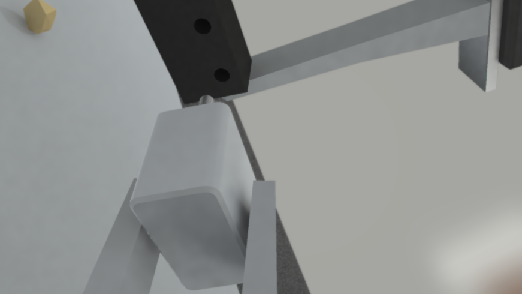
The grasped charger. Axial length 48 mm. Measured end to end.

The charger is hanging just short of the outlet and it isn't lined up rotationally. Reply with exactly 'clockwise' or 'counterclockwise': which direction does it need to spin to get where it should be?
counterclockwise

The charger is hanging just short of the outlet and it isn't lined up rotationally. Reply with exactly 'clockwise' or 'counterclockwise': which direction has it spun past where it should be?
clockwise

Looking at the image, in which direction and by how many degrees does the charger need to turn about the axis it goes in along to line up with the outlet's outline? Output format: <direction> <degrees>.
counterclockwise 2

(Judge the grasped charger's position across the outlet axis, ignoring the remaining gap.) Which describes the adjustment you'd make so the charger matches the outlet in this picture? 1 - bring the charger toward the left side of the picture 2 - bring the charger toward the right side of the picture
1

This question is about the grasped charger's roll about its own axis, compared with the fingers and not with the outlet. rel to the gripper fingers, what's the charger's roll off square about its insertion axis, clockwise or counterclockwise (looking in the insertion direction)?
counterclockwise

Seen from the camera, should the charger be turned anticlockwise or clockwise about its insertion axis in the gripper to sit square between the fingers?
Clockwise

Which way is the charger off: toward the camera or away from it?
Away from the camera, 11 mm.

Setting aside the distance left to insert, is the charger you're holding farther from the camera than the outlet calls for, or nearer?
Farther

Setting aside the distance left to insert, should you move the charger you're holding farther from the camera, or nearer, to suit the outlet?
Nearer

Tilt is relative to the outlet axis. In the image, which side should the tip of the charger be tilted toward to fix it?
Right
